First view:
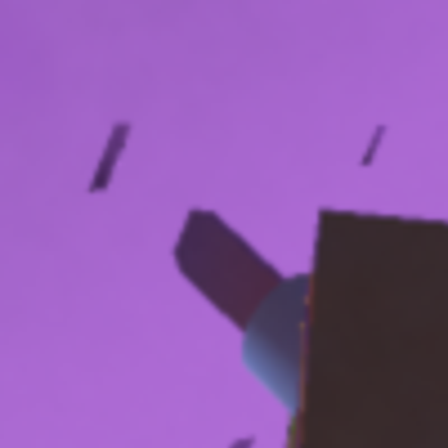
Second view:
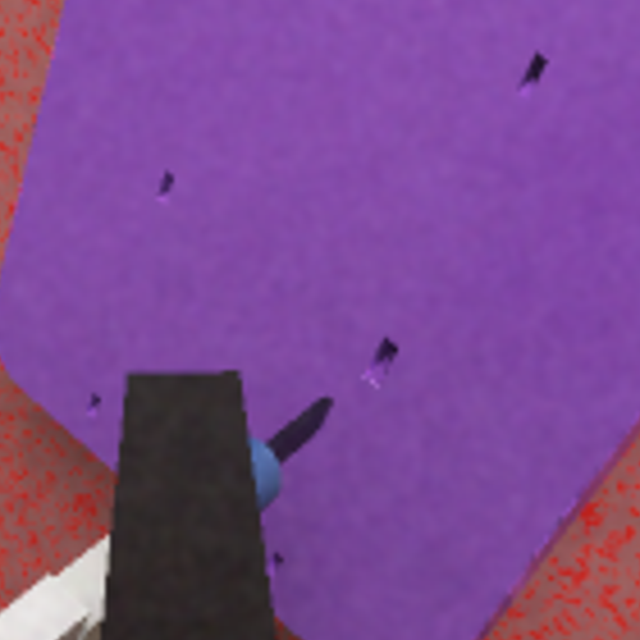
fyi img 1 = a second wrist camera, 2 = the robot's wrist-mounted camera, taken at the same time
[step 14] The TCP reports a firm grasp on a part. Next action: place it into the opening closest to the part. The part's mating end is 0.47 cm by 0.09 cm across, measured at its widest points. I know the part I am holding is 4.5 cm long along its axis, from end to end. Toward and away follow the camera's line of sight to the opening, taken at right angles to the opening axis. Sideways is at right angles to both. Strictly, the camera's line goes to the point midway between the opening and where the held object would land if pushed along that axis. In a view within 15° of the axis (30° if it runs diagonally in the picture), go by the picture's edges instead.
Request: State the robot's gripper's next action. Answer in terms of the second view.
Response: It's lined up and straight, so guide it straight in.
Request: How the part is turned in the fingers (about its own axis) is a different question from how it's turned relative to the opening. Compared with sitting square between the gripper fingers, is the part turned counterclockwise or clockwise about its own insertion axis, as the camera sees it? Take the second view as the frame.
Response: Clockwise
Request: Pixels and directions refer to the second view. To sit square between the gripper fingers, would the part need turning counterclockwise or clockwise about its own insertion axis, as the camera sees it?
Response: Counterclockwise
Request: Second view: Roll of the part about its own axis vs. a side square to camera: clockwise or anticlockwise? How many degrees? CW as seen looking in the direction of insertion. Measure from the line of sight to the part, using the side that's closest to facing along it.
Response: Can't tell exactly from this view: probably between 12.0° anticlockwise and 42.0° anticlockwise. I'd look again from closer, or from another side.
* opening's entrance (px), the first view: (111, 157)
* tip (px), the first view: (185, 230)
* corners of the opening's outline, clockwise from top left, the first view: (115, 124), (133, 124), (107, 189), (89, 190)
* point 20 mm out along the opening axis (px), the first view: (289, 327)
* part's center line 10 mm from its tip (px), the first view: (276, 318)
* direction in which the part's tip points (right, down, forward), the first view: [-0.64, -0.49, 0.60]
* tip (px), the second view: (324, 410)
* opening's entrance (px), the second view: (381, 362)
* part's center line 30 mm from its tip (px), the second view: (90, 604)
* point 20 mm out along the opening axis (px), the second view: (244, 472)
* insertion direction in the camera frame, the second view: [0.62, -0.45, 0.64]
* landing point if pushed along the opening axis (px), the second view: (383, 363)
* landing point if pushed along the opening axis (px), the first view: (108, 157)
